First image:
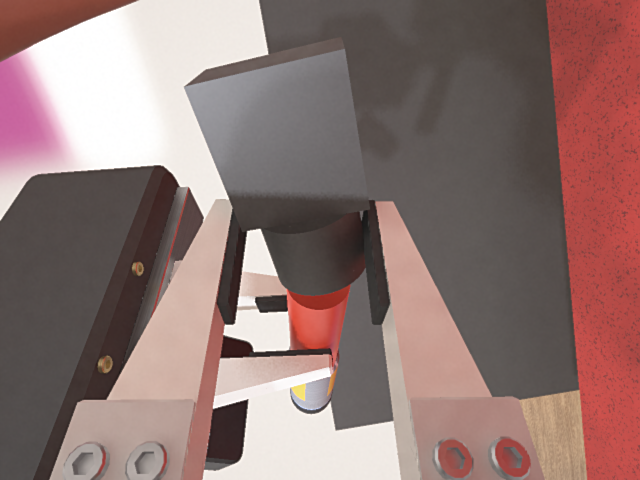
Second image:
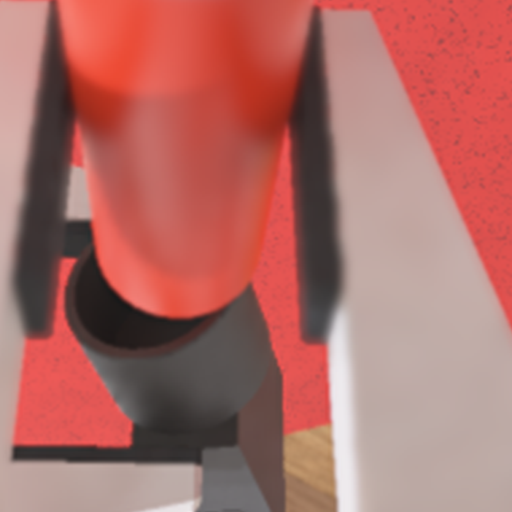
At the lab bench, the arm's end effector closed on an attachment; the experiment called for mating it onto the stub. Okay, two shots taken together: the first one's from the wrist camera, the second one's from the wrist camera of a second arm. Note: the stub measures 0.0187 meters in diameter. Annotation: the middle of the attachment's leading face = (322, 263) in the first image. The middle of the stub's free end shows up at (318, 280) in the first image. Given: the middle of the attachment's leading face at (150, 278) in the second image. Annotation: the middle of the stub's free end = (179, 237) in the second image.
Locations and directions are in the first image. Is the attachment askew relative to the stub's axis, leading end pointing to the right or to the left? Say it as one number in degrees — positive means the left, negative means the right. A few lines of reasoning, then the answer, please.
Leading end at (322, 263)
30 mm back along its center line: (292, 154)
If it were straight, that would be at (329, 175)
The difference has a component of 39.2 px to the left
At about 5.0 px/mm, that's 39.2 / 5.0 = 7.8 mm
Its rear end leans asin(7.8 / 30) = 15° that way, so its leading end points to the right
Answer: -15
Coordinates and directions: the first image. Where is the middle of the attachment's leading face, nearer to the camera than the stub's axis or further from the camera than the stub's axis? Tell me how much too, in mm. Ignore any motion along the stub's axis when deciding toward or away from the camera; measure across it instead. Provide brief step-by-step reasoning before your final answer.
The first image: leading end at (322, 263), stub at (318, 280)
The second image: leading end at (150, 278), stub at (179, 237)
Let g be the gap along the axis, d the offset away from the first image's camera, and s the offset to the right in the first image
s ≈ 0.7 mm
In the first image it looks 4.3 mm out along the axis: 0.53 g + 0.85 d - 0.01 s = 4.3
In the second image it looks -3.5 mm across the axis (right is positive): 1.0 d - 0.08 s = -3.5
Solving: g = 13.6 mm, d = -3.4 mm
Answer: 3.4 mm nearer
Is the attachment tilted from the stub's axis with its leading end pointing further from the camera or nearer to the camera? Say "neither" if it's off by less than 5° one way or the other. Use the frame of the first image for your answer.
nearer
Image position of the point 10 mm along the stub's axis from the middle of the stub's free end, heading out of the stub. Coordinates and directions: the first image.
(319, 261)
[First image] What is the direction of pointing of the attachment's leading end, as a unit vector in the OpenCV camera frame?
[0.21, 0.80, 0.57]
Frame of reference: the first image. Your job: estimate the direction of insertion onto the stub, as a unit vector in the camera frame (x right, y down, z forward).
[-0.04, 0.62, 0.79]
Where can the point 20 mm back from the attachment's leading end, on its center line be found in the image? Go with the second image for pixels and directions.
(192, 363)
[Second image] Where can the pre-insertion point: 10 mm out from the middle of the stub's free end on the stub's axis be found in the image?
(178, 271)
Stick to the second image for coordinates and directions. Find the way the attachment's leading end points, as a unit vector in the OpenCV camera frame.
[-0.24, -0.70, -0.67]
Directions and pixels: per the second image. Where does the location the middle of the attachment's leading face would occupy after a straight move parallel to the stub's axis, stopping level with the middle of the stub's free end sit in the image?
(149, 232)
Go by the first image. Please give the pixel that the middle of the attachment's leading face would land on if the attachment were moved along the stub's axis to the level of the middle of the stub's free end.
(320, 291)
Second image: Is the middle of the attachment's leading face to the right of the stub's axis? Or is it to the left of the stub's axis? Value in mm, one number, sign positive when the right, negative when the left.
-3.5
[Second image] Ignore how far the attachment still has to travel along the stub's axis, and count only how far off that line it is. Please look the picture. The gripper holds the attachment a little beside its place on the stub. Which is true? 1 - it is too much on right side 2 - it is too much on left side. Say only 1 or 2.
2
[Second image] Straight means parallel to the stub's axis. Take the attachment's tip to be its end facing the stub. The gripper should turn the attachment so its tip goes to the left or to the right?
So the tip goes to the right.
